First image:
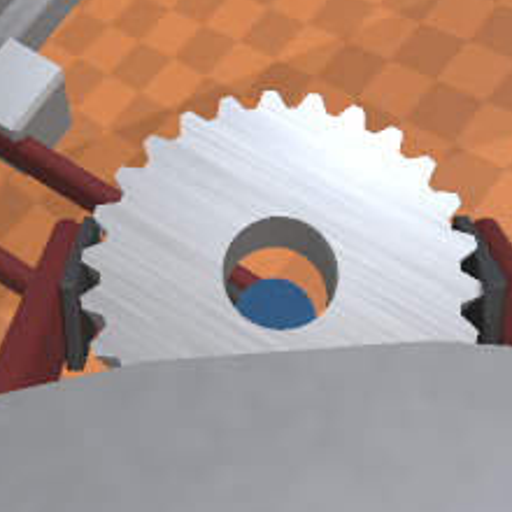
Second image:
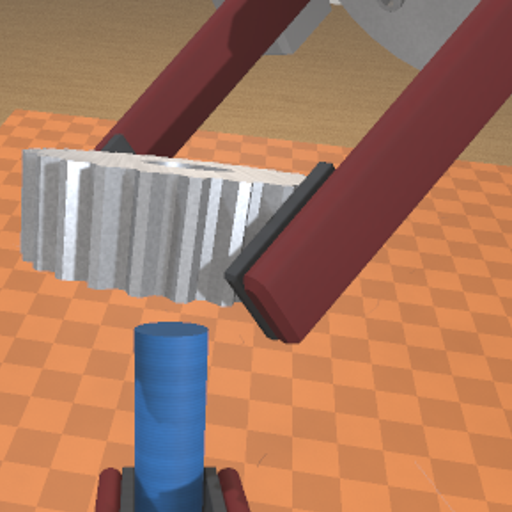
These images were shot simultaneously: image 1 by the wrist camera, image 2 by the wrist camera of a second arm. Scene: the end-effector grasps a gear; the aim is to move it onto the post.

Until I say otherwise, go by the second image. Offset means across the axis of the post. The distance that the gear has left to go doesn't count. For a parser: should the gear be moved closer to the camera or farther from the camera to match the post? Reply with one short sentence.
It should be moved farther from the camera.
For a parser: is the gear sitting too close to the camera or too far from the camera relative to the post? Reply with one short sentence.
It is too close to the camera.
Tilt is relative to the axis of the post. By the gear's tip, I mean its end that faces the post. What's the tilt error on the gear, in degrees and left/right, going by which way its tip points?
6° left
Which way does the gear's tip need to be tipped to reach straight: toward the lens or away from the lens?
Toward the lens, by 5°.
